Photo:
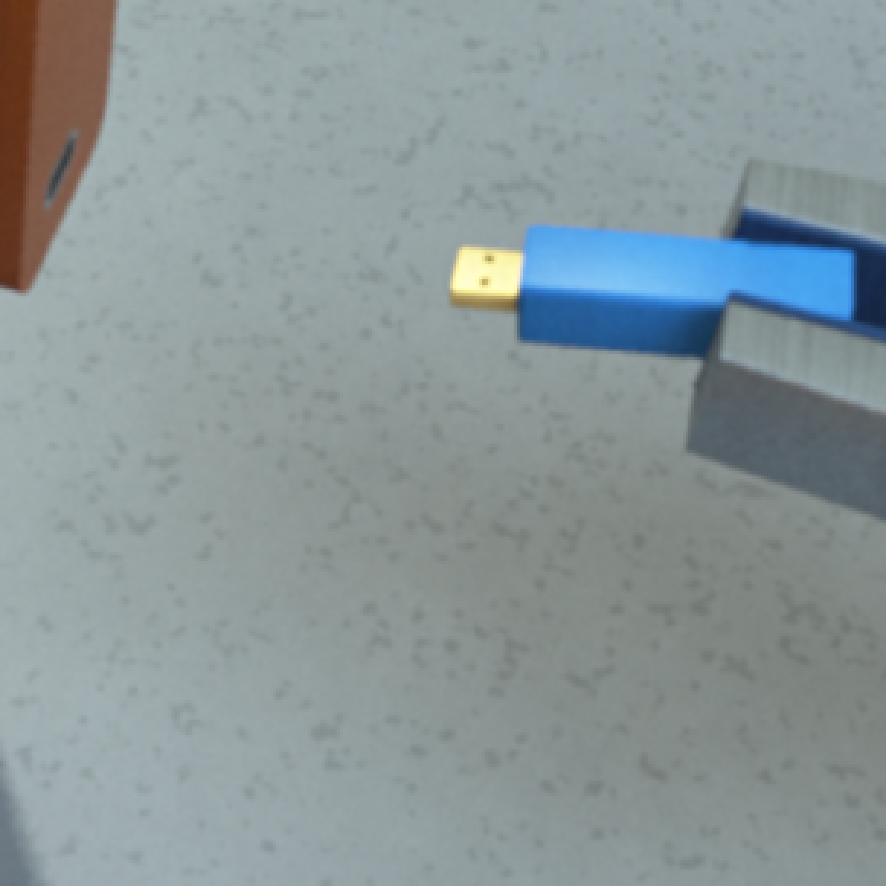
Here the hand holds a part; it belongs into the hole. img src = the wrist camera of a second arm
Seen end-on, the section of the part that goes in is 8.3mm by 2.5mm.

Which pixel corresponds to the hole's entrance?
[60, 168]

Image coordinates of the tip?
[455, 276]

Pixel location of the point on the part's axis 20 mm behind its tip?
[650, 294]

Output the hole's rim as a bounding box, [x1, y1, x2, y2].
[47, 137, 73, 200]

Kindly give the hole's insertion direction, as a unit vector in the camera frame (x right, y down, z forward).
[-0.94, -0.26, 0.21]

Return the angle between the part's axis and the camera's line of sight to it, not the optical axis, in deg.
84

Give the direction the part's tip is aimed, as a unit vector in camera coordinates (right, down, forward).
[-0.95, -0.08, 0.30]

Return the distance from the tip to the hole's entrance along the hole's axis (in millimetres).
44.1

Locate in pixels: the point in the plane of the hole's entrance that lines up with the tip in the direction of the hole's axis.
[59, 170]

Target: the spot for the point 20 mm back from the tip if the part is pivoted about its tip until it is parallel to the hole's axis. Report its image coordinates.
[644, 327]

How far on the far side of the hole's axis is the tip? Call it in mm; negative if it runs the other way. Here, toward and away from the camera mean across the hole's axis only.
-0.2

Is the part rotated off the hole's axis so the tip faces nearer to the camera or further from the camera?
Further

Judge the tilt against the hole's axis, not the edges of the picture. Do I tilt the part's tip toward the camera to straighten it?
Yes.
